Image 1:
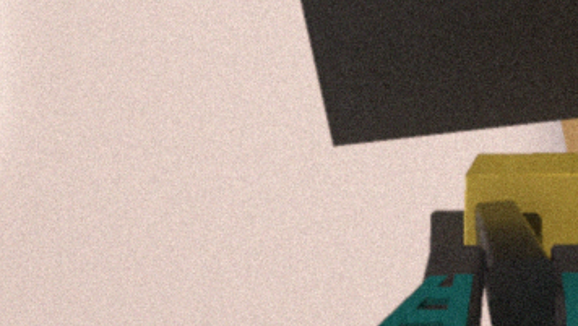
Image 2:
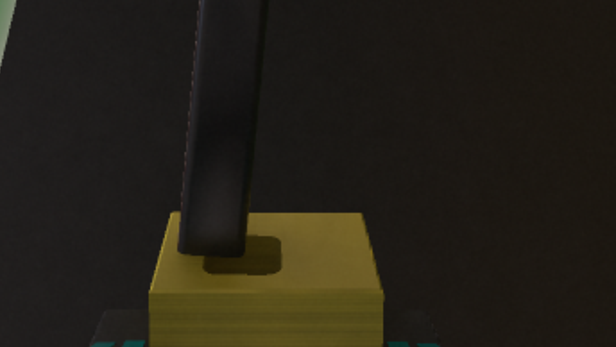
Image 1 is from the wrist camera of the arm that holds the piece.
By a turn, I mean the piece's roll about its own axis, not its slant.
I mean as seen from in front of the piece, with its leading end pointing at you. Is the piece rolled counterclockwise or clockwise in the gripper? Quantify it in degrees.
3° clockwise

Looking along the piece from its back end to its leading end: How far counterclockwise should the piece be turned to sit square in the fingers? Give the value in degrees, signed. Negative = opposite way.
-3

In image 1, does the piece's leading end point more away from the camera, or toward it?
Away

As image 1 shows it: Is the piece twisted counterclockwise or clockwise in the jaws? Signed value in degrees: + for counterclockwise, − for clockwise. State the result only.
3

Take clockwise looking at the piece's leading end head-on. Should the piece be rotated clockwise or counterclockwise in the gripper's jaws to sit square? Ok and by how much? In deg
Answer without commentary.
3° counterclockwise
